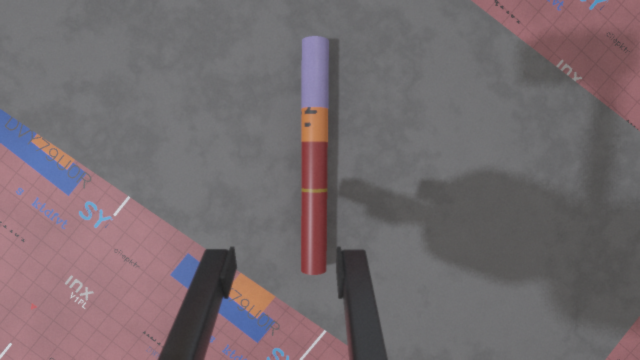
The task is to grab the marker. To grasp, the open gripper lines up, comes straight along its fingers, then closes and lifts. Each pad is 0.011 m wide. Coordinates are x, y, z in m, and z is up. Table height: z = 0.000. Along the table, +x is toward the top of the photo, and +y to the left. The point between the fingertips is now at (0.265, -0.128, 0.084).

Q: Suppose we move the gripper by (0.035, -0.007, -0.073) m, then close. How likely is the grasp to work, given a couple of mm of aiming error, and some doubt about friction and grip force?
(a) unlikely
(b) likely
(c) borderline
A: c

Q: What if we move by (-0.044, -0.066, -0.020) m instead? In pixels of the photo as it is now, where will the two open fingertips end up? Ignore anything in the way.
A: (392, 335) and (475, 335)

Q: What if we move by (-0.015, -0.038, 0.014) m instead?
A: (336, 308) and (446, 308)

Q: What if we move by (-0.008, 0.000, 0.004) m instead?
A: (234, 279) and (336, 279)

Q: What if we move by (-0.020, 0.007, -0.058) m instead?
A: (248, 261) and (316, 261)
